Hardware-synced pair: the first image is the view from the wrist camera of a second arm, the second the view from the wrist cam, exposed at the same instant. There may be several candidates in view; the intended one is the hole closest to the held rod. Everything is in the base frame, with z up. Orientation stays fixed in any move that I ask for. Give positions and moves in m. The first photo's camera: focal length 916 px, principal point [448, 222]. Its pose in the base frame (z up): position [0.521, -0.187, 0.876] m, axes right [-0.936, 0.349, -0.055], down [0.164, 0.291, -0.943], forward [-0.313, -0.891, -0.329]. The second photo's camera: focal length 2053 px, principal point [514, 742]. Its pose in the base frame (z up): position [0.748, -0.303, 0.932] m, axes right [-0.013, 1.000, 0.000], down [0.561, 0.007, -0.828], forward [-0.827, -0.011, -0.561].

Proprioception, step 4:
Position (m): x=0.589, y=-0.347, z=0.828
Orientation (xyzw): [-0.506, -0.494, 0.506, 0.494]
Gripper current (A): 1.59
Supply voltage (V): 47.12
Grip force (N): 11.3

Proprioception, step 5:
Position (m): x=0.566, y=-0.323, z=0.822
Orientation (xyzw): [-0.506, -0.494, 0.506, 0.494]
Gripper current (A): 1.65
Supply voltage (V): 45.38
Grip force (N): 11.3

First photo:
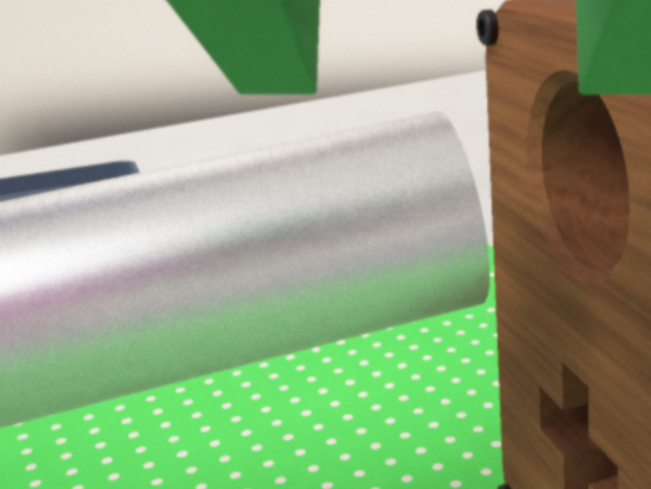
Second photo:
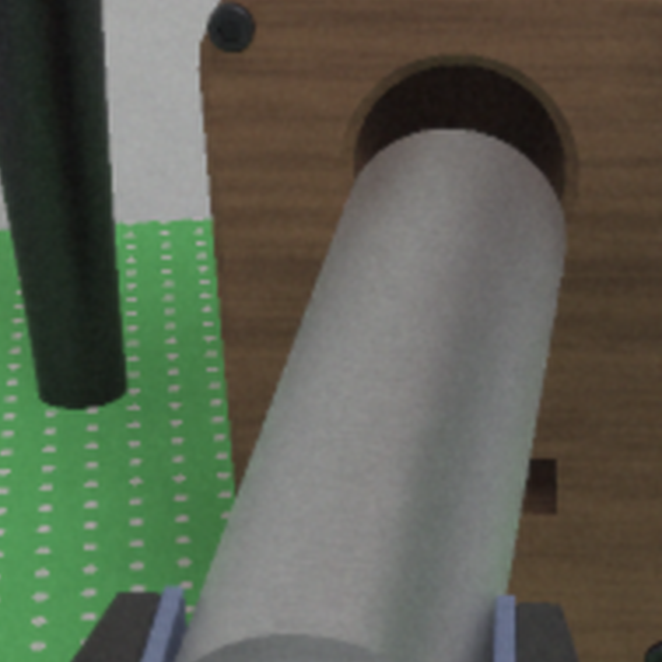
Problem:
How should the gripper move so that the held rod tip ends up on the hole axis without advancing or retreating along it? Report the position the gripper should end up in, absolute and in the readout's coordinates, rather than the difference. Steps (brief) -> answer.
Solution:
Now at x=0.566, y=-0.323, z=0.822
Move by x=0.000, y=0.000, z=0.002
x: 0.566 + 0.000 = 0.566
y: -0.323 + 0.000 = -0.323
z: 0.822 + 0.002 = 0.824
Answer: x=0.566, y=-0.323, z=0.824
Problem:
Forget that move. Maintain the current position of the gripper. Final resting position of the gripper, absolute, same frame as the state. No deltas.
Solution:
x=0.566, y=-0.323, z=0.822
